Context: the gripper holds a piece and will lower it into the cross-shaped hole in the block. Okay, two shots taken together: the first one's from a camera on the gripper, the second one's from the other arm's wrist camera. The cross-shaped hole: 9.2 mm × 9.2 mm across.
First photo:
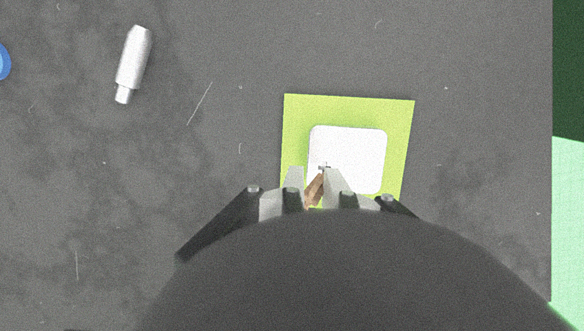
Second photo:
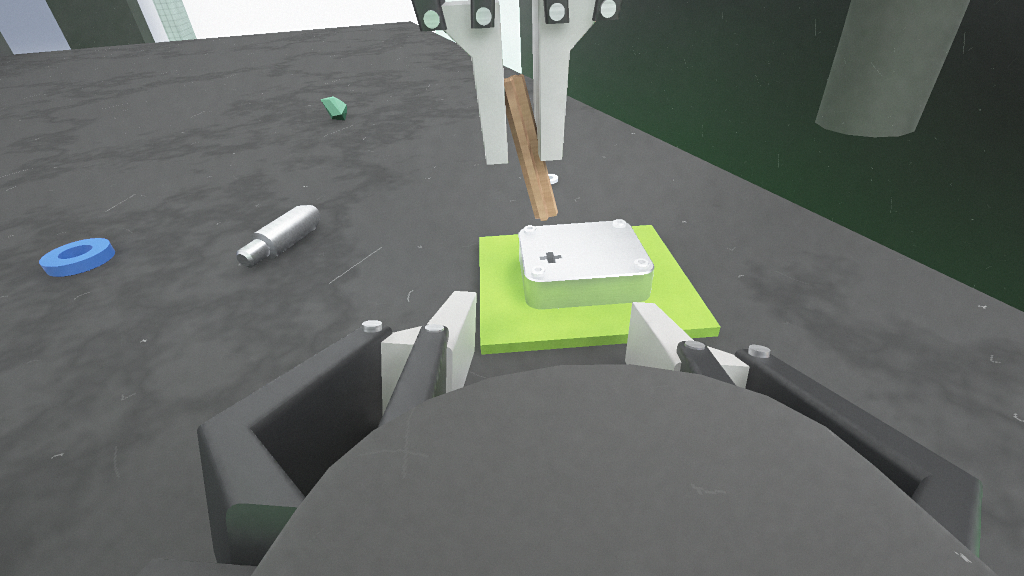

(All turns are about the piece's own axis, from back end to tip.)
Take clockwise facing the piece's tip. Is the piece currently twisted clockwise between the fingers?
No
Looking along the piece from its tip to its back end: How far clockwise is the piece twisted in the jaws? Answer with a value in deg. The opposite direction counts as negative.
-20
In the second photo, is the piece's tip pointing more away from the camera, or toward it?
Away
